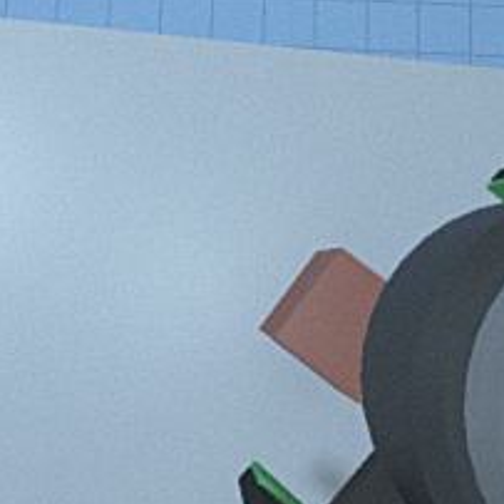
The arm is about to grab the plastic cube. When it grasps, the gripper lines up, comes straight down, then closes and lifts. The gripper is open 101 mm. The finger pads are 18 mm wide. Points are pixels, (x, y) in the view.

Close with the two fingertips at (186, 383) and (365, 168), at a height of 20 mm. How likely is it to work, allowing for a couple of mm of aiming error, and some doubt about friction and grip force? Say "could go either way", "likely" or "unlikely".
unlikely
